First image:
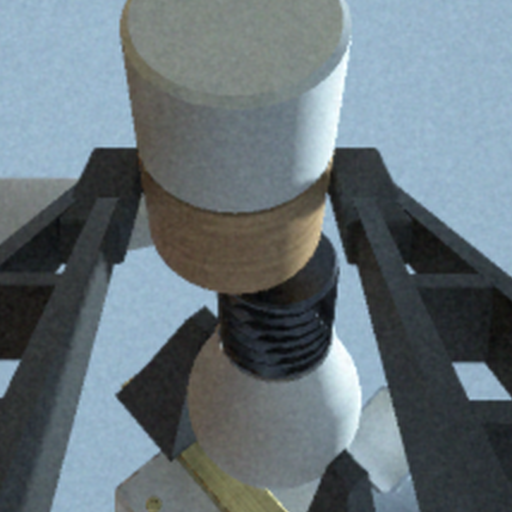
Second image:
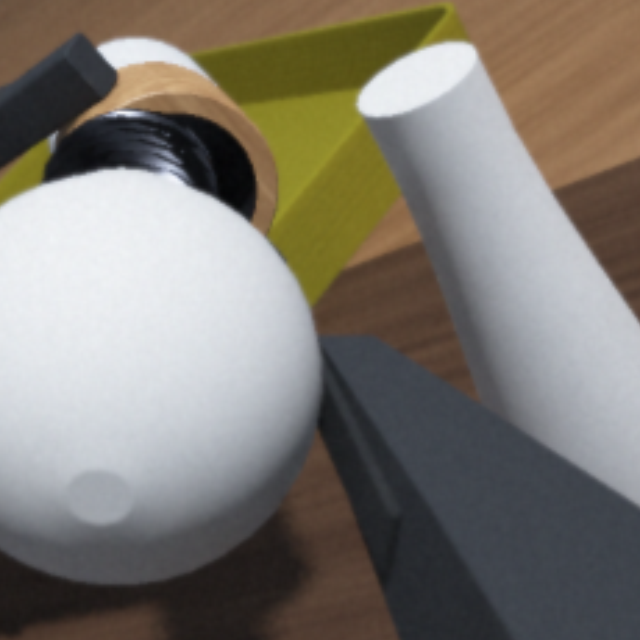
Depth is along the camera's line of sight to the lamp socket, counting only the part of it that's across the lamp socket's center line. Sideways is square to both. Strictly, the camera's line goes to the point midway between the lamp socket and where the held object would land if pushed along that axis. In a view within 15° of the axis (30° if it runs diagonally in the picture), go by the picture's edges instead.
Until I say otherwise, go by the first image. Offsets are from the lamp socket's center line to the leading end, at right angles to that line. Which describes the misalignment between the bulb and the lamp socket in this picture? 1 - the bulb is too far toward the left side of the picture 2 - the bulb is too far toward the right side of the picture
2
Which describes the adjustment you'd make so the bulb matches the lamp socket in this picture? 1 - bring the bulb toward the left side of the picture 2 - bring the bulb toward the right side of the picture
1
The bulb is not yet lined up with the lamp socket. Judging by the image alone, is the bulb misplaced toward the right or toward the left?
Toward the right
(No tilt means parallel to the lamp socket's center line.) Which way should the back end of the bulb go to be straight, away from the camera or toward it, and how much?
Away from the camera, 10 degrees.
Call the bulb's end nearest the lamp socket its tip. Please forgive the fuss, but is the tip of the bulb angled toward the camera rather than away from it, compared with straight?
No
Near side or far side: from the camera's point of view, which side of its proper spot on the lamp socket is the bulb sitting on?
Near side
